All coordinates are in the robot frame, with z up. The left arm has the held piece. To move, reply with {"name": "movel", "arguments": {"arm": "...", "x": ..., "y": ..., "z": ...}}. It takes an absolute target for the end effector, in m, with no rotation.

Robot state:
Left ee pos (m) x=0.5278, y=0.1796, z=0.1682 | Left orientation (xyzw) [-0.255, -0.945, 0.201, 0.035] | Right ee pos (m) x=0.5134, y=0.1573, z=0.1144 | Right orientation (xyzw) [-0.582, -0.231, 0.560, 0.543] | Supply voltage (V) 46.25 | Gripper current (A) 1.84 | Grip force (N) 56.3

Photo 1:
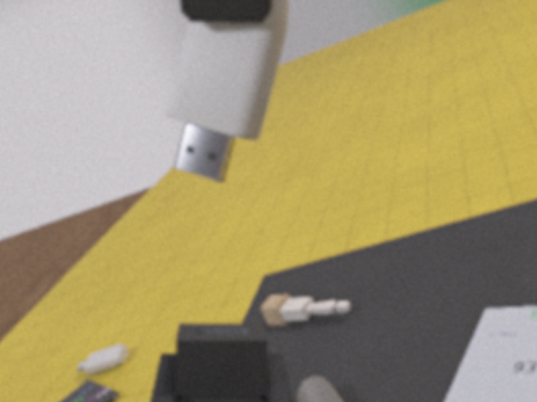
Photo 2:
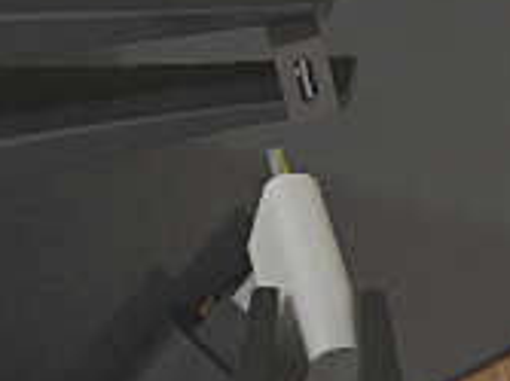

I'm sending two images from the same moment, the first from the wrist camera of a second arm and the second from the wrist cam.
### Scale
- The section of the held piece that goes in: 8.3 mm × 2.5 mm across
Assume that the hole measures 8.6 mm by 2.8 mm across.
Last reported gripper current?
1.84 A
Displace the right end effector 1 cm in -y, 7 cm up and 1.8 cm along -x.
{"name": "movel", "arguments": {"arm": "right", "x": 0.4954, "y": 0.1473, "z": 0.1844}}
